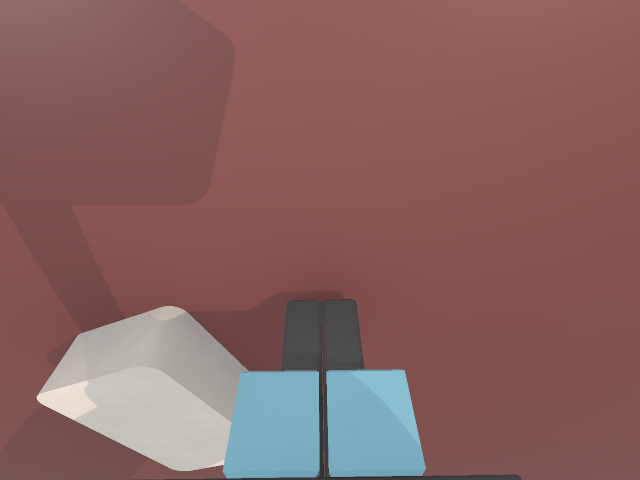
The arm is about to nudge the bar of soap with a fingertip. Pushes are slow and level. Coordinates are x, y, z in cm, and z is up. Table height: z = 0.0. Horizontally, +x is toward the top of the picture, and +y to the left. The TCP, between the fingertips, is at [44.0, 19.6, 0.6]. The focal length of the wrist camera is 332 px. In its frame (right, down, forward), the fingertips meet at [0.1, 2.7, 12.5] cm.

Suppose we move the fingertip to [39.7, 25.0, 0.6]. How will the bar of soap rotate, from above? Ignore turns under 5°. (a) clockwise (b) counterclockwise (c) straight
c
